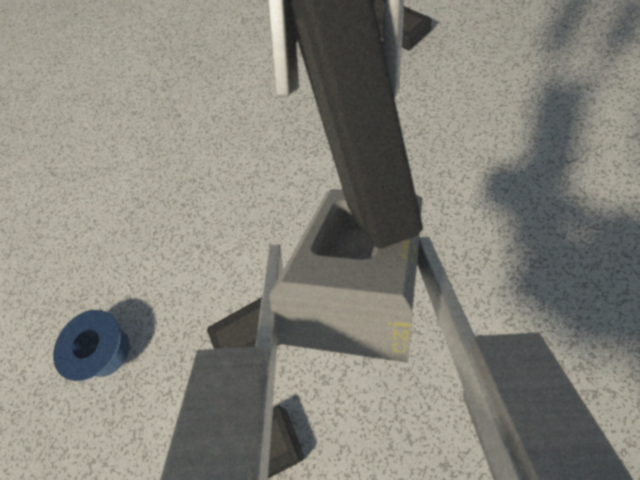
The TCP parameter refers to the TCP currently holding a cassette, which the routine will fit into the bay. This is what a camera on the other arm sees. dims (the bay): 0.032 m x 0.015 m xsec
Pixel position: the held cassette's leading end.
(383, 220)

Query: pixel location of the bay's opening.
(352, 226)

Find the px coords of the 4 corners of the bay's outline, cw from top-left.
(337, 201), (384, 204), (370, 257), (313, 252)

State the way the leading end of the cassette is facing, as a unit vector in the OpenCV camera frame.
[0.29, 0.84, 0.45]

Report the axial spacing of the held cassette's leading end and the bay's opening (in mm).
2.4 mm

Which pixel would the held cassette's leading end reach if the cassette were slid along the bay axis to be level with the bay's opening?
(382, 227)

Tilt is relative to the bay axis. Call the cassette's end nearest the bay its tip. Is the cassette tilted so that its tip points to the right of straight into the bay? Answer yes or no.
yes

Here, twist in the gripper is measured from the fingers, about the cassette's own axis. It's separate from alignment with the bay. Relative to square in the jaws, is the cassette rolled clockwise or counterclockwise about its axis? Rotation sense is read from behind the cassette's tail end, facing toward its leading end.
Counterclockwise

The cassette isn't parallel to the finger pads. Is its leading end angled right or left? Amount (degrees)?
Right, 15°

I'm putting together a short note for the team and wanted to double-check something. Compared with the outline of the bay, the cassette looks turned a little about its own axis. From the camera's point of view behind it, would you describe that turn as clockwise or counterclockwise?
Counterclockwise

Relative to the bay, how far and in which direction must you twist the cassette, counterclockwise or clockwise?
Twist it 24° clockwise.

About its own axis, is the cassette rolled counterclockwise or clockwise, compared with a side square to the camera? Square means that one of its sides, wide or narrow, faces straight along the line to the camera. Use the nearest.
Counterclockwise
